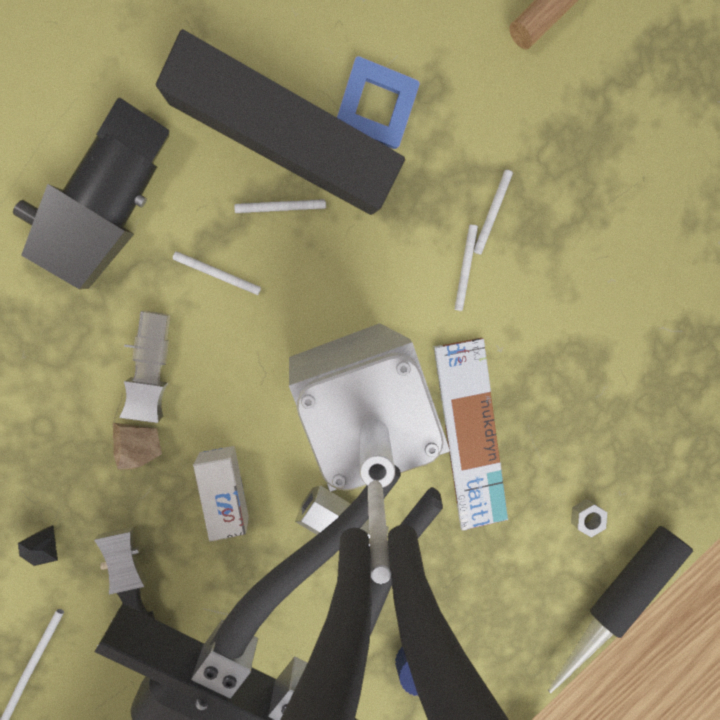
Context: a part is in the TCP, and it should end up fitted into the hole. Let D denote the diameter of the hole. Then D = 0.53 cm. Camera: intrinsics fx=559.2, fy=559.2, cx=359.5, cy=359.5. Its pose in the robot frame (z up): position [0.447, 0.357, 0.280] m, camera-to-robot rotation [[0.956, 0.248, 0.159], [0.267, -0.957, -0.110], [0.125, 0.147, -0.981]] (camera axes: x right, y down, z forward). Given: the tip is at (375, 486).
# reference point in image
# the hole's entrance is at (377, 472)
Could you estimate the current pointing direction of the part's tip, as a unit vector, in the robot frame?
[0.11, 0.08, -0.99]

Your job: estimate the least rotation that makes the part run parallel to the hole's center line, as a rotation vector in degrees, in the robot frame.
[0, 0, 0]

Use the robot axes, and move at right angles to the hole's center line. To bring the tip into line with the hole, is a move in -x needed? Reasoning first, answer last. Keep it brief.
Move right ≈ 1.0 mm, along [0.93, 0.34, 0.13]
Move away from the camera ≈ 0.7 mm, along [0.34, -0.94, -0.04]
x: 1.0 × 0.93 + 0.7 × 0.34 = 1.2 mm
Answer: no

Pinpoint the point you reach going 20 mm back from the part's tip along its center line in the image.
(377, 521)

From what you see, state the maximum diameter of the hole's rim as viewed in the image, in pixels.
18

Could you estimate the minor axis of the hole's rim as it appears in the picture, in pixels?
17

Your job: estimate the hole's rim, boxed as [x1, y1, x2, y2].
[368, 463, 386, 480]

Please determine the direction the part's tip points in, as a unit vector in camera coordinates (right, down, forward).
[0.00, -0.19, 0.98]

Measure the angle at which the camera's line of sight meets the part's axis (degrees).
24

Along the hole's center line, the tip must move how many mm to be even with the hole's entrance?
12.0 mm

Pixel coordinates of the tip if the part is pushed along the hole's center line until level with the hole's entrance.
(374, 470)

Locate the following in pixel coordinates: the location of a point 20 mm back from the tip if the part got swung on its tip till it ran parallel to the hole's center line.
(377, 521)
